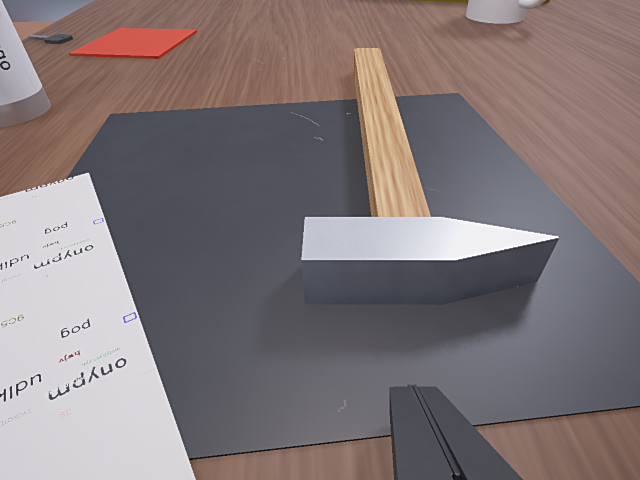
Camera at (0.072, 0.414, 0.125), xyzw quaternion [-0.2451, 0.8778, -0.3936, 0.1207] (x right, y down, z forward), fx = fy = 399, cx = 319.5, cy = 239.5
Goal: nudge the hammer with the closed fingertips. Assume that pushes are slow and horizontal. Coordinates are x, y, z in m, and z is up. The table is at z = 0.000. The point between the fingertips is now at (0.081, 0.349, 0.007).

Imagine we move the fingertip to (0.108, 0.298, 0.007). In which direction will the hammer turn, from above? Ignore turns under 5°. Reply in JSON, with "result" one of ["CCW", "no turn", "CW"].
{"result": "no turn"}
